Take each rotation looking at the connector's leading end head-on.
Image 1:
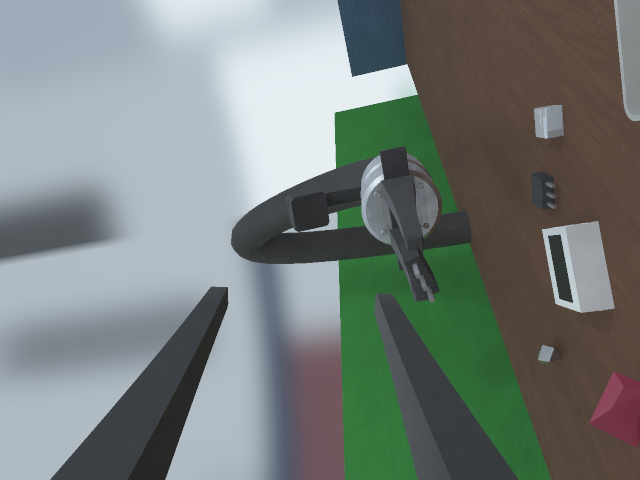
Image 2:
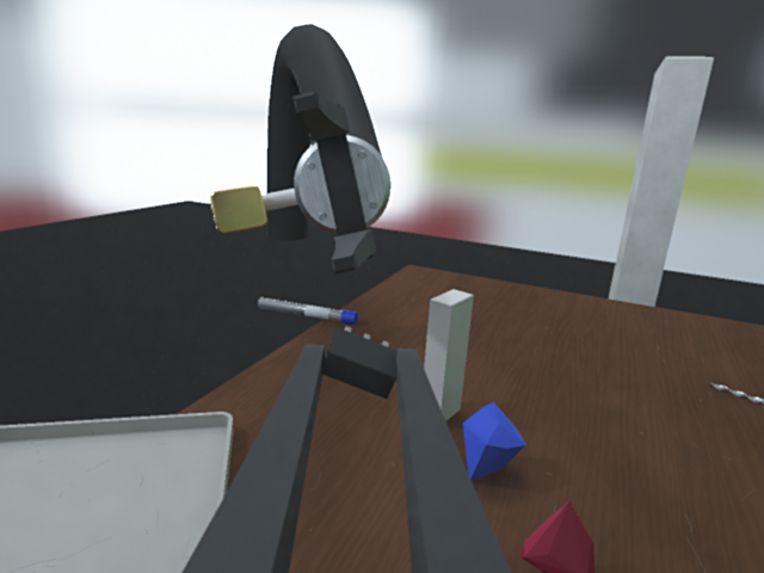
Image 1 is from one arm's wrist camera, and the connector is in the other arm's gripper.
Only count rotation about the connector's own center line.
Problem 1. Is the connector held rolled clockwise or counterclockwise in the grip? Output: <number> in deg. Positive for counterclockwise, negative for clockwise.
+19
